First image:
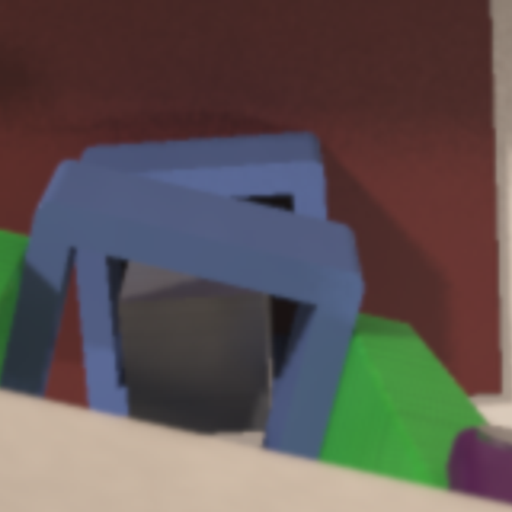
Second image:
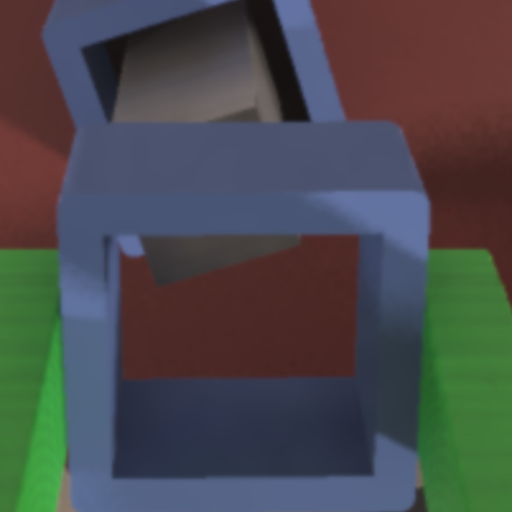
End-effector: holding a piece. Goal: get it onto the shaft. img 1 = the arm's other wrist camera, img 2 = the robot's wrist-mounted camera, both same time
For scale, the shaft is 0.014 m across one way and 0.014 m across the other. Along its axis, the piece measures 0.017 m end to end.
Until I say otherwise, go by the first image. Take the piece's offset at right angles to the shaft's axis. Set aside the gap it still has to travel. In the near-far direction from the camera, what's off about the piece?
It's too near the camera.

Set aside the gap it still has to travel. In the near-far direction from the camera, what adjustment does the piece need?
Move it farther from the camera.

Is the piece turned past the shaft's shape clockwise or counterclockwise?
clockwise

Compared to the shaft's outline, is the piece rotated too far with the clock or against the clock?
with

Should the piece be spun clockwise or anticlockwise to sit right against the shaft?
anticlockwise

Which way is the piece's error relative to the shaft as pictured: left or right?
Left

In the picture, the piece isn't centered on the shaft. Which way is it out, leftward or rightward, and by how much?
Leftward, 2 mm

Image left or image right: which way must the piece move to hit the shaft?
Image right
